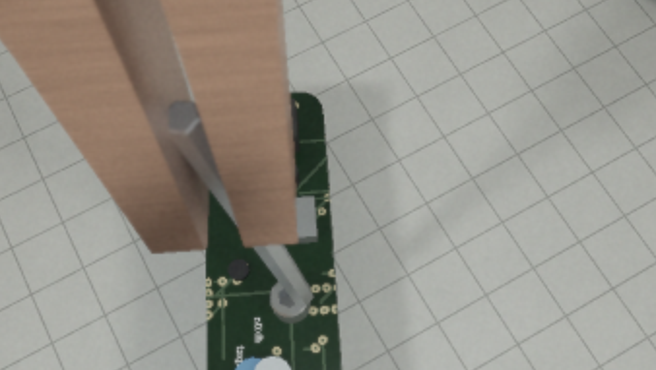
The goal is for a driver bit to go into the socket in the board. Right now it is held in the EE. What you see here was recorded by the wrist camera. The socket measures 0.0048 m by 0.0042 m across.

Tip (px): (303, 296)
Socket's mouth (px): (289, 296)
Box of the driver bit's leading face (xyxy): [292, 286, 313, 306]
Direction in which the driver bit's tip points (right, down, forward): [0.11, 0.35, 0.93]
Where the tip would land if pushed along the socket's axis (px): (303, 297)
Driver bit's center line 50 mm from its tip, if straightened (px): (278, 209)
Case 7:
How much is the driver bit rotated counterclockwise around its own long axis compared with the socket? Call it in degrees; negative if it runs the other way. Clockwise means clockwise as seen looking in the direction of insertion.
16
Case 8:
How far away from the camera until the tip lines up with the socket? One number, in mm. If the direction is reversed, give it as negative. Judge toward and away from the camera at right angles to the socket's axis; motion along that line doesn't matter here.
1.1
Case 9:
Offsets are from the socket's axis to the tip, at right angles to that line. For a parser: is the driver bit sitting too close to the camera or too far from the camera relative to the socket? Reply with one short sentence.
It is too close to the camera.
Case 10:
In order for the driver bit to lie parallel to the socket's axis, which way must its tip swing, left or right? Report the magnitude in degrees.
Left, 5°
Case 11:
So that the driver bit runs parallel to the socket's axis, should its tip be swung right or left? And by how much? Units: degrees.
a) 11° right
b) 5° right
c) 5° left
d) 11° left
c
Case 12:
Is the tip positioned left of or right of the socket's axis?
Right
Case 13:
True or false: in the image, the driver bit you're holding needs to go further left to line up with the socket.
True
